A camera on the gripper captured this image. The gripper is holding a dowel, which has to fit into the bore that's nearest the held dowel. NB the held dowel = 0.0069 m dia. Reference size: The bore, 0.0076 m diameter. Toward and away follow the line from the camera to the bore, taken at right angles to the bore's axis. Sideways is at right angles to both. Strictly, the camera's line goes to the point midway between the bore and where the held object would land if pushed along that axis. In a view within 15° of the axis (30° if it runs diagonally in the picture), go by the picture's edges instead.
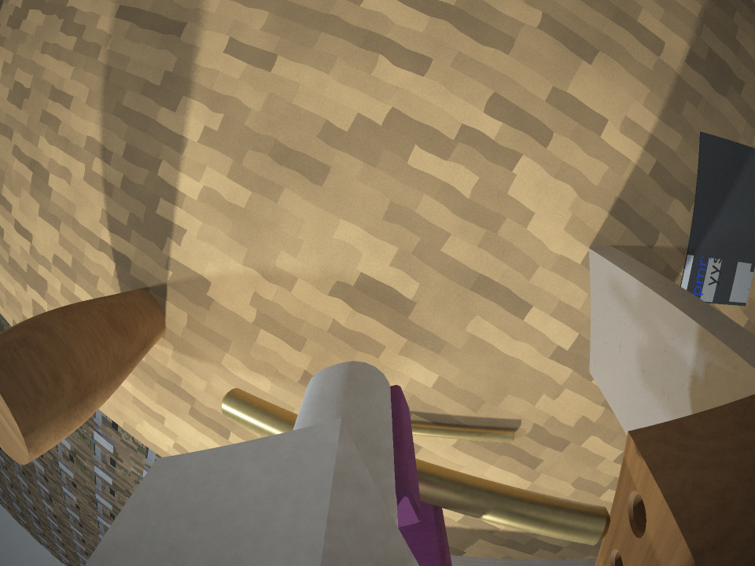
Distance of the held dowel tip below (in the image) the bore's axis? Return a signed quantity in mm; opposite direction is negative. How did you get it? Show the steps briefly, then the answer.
Leading end at [604, 526], bore at [636, 514]
Gap along the axis ≈ 7.2 mm
Pushed straight in, it lands at [642, 517]
Its miss has a component of 4.4 px down in the image
Scale that way ≈ 5.34 px/mm
Offset = 4.4 / 5.34 = 0.8 mm
So: +0.8
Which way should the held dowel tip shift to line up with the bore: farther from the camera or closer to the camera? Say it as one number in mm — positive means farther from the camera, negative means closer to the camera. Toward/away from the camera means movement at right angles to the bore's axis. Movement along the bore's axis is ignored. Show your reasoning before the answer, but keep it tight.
Leading end at [604, 526], bore at [636, 514]
Gap along the axis ≈ 7.2 mm
Pushed straight in, it lands at [642, 517]
Its miss has a component of 5.8 px closer to the camera
Scale that way ≈ 2.01 px/mm
Offset = 5.8 / 2.01 = 2.9 mm
So: +2.9
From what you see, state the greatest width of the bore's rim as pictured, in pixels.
40 px
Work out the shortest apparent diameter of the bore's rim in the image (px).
14 px
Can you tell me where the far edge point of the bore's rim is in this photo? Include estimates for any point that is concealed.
[629, 516]
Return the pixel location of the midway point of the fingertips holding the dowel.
[375, 449]
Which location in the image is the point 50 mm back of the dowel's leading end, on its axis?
[336, 449]
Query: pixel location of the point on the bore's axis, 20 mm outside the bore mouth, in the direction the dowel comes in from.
[530, 536]
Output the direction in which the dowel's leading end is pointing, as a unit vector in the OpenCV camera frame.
[0.91, 0.20, -0.38]
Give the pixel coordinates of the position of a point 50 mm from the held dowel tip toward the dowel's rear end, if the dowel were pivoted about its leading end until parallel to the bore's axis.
[318, 547]
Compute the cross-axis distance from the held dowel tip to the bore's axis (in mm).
3.0 mm
